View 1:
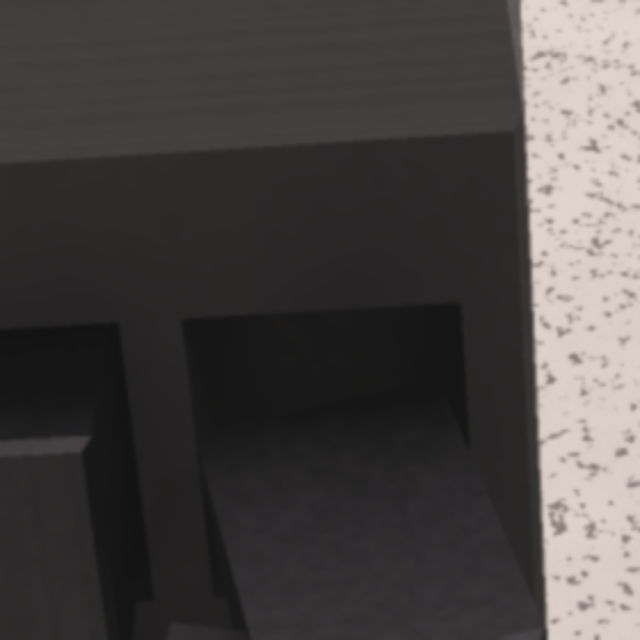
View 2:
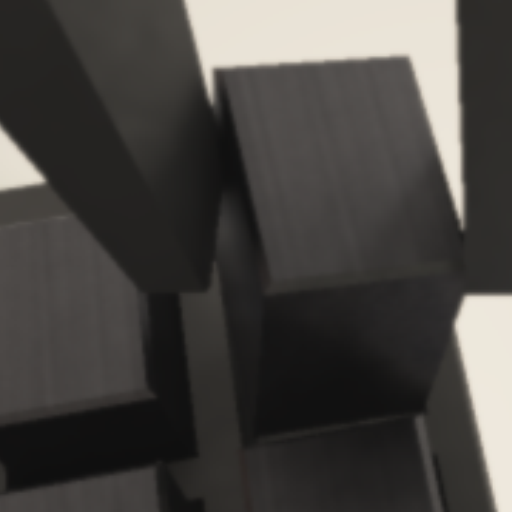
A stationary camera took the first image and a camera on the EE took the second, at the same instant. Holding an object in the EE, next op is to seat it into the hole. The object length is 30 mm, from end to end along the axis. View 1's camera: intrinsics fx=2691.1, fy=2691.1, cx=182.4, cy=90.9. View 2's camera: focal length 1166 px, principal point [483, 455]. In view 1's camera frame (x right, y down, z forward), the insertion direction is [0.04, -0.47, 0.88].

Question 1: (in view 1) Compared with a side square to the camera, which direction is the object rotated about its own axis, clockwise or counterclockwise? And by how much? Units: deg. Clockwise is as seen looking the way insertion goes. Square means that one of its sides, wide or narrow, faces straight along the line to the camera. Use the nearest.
7° clockwise

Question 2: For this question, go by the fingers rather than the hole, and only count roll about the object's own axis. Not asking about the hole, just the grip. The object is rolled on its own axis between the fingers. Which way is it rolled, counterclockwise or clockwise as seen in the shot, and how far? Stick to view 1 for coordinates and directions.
Counterclockwise, 16°

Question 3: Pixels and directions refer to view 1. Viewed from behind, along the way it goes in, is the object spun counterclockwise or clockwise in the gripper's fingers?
counterclockwise

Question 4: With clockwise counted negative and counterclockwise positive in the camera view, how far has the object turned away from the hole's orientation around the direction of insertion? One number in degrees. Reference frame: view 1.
+4°

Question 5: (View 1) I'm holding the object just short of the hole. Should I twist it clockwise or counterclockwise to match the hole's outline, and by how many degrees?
Clockwise, 4 degrees.

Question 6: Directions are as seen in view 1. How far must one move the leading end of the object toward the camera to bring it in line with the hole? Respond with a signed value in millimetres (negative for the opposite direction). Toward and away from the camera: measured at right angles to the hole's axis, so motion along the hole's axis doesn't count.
2.9

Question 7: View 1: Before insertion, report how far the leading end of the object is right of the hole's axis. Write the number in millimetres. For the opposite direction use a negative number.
0.1

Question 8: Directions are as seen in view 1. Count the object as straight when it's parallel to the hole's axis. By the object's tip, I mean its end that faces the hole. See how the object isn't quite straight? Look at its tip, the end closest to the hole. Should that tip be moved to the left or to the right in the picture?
Right
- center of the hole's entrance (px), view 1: [333, 455]
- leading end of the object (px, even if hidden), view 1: [335, 525]
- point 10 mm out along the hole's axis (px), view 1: [334, 535]
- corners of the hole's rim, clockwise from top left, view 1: [181, 318], [461, 302], [477, 585], [213, 598]
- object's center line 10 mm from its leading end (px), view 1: [364, 610]
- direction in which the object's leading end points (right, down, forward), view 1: [-0.16, -0.48, 0.86]
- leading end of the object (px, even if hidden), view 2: [315, 331]
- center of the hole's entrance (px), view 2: [318, 330]
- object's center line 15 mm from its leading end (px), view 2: [327, 255]
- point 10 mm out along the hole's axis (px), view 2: [306, 283]
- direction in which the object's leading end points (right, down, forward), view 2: [-0.21, 0.41, 0.89]
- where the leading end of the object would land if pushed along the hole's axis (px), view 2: [321, 353]
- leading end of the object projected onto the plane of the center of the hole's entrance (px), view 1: [334, 486]

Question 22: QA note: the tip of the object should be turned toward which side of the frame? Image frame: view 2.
Right

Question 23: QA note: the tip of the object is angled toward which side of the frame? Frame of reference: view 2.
Left
